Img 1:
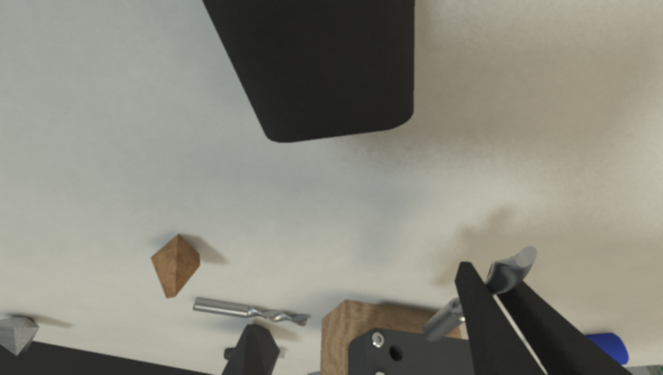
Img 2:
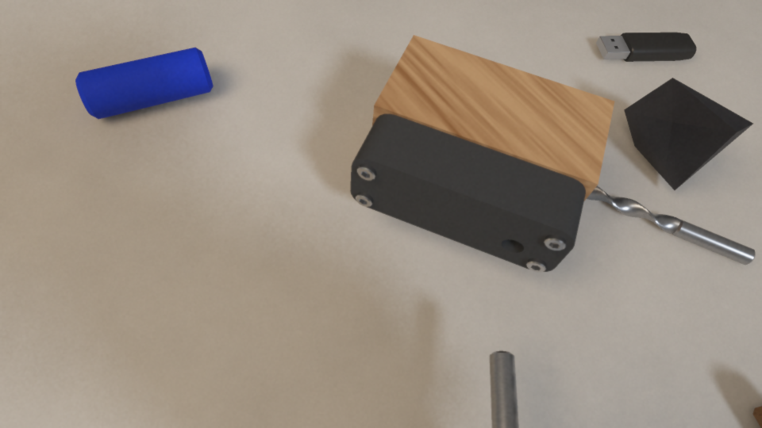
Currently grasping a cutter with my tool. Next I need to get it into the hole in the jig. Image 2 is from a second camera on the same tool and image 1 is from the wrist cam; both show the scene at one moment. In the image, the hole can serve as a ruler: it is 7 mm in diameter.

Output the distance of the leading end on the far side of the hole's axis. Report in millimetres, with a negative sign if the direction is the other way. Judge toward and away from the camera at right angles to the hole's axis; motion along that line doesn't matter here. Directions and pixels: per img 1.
-4.9
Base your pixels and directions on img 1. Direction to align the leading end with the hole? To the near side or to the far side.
Far side
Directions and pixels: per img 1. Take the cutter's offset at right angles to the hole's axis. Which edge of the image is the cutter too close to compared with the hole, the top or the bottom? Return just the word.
top
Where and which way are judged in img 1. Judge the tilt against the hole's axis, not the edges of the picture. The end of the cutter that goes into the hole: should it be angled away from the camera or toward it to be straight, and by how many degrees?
Toward the camera, 16°
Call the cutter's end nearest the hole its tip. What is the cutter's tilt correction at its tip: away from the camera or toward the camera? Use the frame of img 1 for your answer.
The tip needs 16° toward the camera.
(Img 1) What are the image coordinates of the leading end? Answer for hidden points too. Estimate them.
(430, 332)
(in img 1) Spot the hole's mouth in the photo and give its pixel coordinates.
(396, 352)
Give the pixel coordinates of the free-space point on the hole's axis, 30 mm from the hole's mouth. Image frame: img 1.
(436, 336)
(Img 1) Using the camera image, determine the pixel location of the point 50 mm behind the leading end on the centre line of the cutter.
(496, 280)
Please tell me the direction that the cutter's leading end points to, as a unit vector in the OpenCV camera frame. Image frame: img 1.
[-0.08, 0.60, 0.80]
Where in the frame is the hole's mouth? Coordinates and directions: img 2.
(512, 246)
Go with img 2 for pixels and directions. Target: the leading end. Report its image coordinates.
(501, 353)
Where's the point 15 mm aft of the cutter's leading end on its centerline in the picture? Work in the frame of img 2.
(504, 411)
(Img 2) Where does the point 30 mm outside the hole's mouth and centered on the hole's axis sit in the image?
(487, 332)
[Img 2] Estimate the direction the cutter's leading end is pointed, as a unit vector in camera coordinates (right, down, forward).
[0.08, -0.84, 0.53]
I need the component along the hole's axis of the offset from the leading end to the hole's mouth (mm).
34.2 mm
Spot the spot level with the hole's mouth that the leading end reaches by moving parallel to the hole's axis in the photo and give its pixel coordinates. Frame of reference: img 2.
(529, 252)
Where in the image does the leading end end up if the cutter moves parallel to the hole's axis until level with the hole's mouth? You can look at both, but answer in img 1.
(385, 351)
